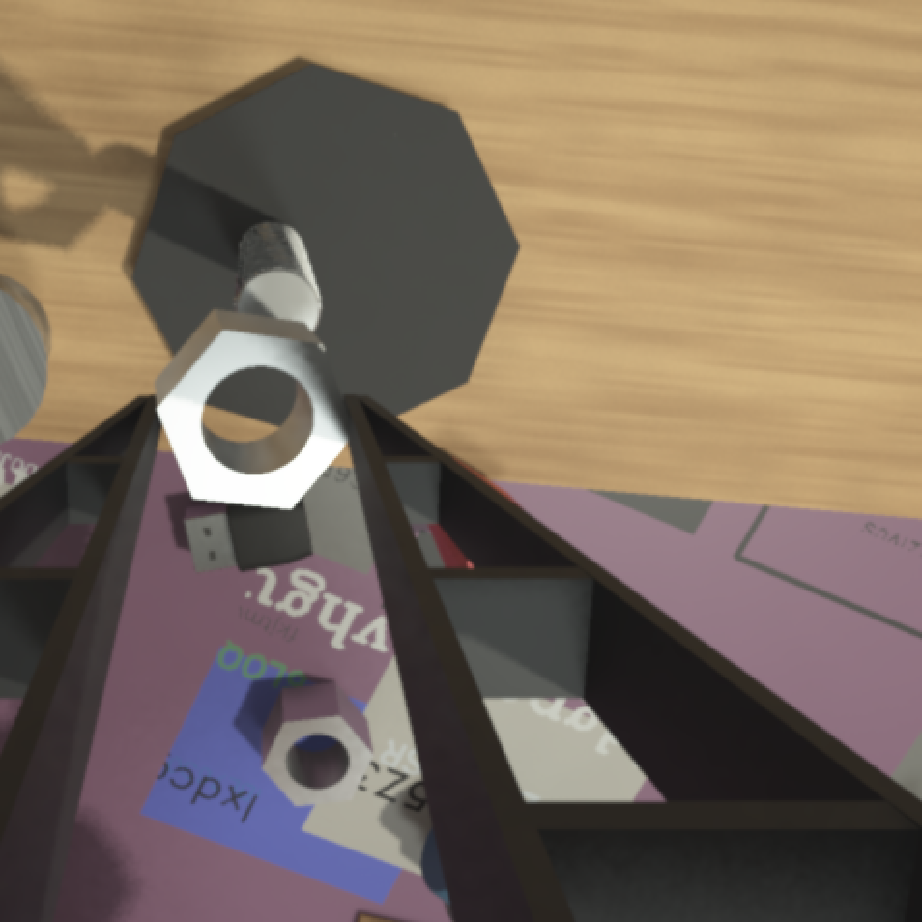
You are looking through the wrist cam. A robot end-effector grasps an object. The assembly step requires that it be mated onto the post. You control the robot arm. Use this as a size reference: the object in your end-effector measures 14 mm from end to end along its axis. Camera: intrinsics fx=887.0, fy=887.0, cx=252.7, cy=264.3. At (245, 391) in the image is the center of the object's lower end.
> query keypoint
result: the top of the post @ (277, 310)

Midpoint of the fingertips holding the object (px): (253, 407)
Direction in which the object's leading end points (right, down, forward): [-0.14, -0.18, 0.97]
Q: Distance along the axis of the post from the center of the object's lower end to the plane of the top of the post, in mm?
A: Can't tell exactly when looking along the axis: probably 12 to 29 mm. A look from the side would help.
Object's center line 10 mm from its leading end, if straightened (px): (244, 414)
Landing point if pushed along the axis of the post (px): (246, 356)
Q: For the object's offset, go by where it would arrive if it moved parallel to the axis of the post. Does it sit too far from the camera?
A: Yes.
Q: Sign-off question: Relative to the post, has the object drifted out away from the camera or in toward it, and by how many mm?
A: Out away from the camera, 8.5 mm
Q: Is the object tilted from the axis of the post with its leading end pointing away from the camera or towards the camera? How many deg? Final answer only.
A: 1° away
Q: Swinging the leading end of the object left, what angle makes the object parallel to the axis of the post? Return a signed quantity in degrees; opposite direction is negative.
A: -8
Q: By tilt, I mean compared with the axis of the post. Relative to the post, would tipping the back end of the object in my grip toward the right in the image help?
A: No
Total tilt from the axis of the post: 8°
